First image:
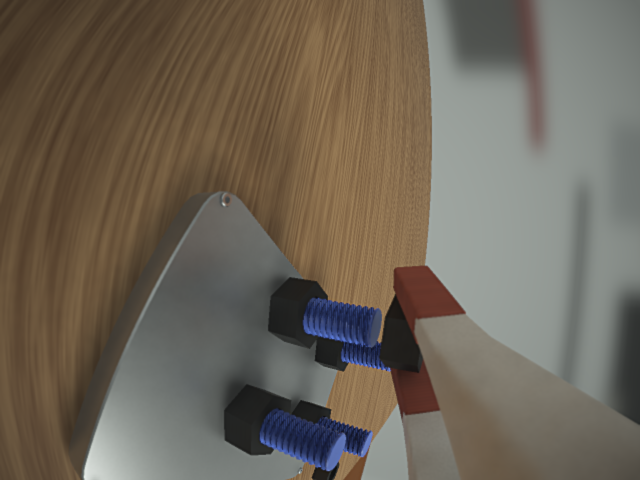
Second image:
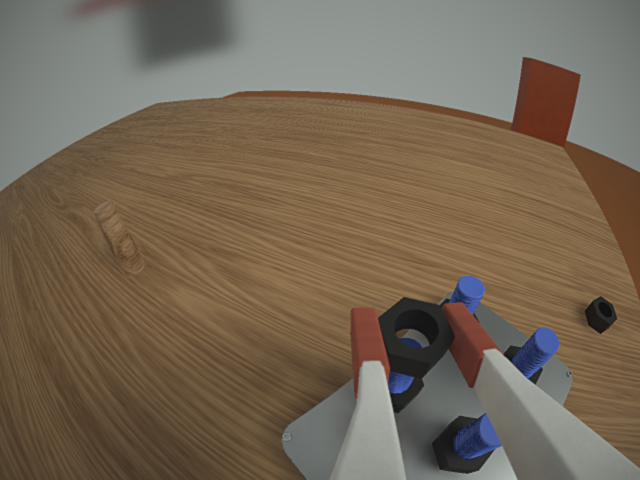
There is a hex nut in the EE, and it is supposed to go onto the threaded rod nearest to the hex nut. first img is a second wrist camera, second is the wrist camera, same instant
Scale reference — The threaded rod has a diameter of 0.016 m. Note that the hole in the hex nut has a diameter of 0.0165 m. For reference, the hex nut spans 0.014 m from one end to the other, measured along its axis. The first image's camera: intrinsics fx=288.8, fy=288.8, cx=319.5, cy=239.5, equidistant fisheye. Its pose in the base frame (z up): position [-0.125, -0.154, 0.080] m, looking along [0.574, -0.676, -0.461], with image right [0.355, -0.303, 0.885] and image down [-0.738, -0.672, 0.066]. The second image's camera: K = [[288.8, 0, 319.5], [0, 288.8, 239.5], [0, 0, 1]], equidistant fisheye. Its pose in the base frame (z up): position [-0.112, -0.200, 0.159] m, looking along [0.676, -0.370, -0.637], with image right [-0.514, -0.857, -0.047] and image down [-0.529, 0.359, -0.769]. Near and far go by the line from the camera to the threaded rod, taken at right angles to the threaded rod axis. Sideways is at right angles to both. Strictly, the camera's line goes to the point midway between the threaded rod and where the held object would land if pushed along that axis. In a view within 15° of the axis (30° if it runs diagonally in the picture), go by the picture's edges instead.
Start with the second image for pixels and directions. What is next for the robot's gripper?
It's lined up and straight, so guide it straight on.
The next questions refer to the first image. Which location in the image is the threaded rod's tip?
(376, 328)
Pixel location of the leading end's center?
(390, 330)
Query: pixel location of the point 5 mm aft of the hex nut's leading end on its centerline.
(403, 332)
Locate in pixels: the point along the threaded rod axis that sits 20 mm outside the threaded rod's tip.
(428, 336)
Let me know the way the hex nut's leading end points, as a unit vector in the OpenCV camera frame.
[-0.88, -0.07, 0.46]
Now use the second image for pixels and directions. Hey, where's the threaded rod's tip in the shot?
(406, 352)
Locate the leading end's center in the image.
(409, 346)
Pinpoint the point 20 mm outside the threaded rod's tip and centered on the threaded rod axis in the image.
(417, 326)
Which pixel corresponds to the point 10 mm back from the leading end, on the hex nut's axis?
(414, 333)
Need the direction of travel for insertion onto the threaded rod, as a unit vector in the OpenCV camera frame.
[0.05, 0.77, 0.64]
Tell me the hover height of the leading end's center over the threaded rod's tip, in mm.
5.6 mm
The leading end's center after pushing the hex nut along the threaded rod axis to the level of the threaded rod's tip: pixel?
(406, 353)
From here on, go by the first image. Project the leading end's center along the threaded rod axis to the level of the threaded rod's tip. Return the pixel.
(376, 328)
